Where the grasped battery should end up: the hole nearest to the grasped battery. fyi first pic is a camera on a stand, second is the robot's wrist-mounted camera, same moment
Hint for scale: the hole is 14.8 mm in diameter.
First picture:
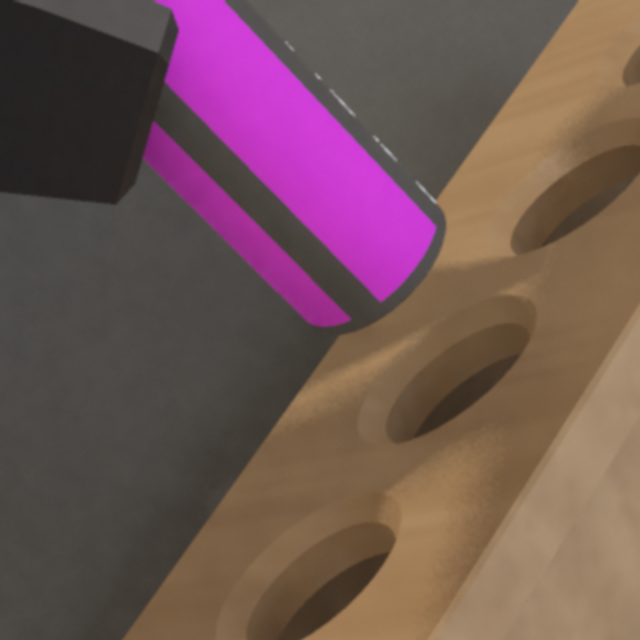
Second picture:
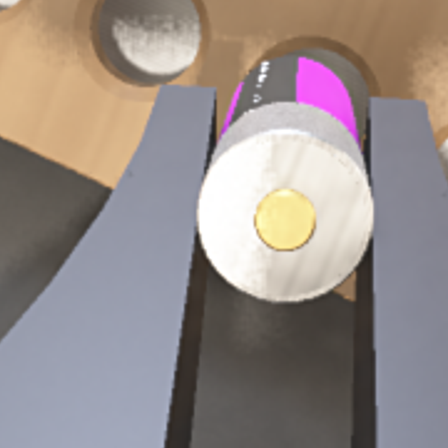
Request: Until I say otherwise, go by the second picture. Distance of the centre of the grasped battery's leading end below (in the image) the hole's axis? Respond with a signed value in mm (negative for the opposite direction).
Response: -1

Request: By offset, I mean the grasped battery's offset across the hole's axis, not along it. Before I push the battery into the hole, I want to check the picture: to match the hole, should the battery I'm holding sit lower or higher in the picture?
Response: lower

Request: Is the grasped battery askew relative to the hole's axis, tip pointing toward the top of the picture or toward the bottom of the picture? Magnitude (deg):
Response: Up, 0.5 degrees

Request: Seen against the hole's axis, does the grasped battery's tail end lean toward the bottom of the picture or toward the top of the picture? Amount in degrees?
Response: Down, 0.5 degrees

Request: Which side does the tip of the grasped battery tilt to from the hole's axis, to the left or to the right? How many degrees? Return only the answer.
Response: Left, 9.5 degrees

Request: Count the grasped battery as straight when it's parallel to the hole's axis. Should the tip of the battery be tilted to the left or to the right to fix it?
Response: The tip should be tilted to the right.
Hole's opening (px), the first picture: [445, 369]
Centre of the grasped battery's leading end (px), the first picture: [379, 270]
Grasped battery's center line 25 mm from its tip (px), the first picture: [181, 66]
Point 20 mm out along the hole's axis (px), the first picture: [303, 191]
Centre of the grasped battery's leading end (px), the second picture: [291, 115]
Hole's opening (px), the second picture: [310, 107]
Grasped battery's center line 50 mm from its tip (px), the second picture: [285, 218]
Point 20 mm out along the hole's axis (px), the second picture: [281, 134]
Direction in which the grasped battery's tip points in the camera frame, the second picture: [0.02, -0.12, 0.99]
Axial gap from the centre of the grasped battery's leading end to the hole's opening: 11 mm
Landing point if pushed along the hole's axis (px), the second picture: [306, 102]
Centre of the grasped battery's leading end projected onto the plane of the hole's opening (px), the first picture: [452, 362]

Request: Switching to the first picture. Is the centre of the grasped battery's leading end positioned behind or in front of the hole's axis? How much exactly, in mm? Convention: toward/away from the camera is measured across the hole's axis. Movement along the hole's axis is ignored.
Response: 0 mm

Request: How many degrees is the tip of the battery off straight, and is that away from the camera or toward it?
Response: 8.1°, away from the camera

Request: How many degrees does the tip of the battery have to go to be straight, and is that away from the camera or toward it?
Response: 8.1°, toward the camera
